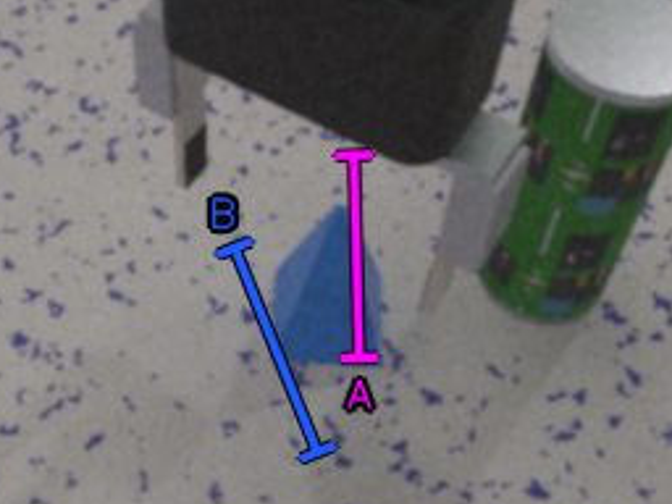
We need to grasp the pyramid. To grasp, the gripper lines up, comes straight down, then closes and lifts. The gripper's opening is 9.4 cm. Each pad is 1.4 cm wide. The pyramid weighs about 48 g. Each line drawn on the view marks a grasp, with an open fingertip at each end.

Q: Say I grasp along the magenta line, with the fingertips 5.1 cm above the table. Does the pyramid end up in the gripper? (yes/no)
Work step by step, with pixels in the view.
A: Open fingertips: (359, 357) and (353, 155)
Way in: clear.
The fingers overlap it by 2.0 cm from their tips.
Width at the pads: 1.5 cm
Once gripped, the pads press on it about 15° from head-on.
Weight: about 48 g
Center of mass: (330, 290), 0.4 cm horizontally from the middle of where it's gripped
The pads can hold that.
Answer: yes
